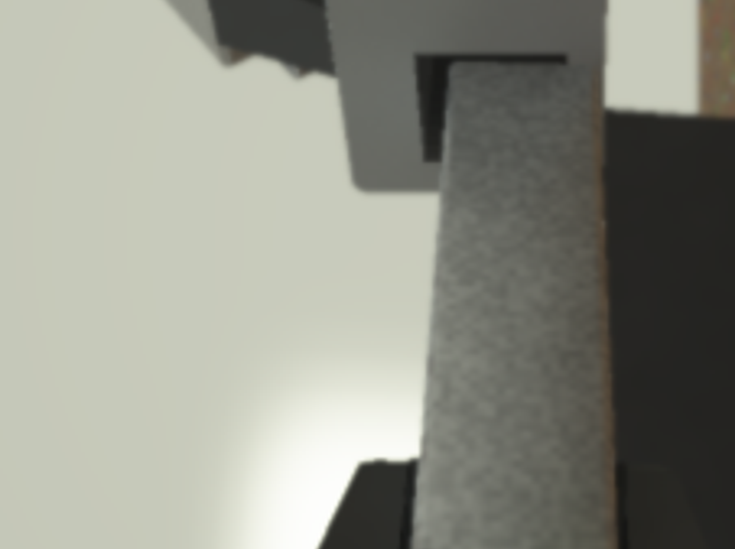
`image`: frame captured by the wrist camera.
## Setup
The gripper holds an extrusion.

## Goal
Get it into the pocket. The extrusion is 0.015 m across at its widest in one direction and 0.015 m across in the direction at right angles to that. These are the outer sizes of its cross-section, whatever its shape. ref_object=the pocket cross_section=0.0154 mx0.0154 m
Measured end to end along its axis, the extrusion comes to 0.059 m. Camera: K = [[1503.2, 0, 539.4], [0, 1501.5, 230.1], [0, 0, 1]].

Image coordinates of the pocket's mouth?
(492, 110)
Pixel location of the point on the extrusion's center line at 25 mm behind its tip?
(519, 290)
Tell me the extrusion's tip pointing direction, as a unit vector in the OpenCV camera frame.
[0.00, -0.67, 0.74]
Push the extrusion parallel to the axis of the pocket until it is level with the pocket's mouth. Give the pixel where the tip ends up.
(522, 115)
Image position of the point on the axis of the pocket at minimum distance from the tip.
(492, 116)
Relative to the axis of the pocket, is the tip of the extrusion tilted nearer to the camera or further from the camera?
Further
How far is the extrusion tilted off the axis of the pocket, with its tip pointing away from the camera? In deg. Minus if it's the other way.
5.6
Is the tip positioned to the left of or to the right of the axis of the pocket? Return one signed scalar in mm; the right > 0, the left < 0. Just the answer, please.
3
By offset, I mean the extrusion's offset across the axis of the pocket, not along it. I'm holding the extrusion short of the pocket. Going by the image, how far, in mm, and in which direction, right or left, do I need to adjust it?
3 mm, left
